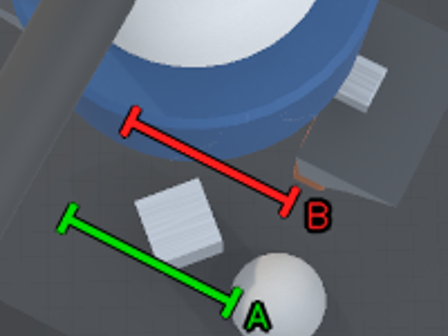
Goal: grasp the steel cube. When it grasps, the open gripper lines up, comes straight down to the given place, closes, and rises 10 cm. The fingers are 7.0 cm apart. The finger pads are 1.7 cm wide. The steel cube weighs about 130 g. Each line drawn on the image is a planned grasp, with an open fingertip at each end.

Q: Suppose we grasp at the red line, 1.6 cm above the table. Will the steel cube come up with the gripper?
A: No
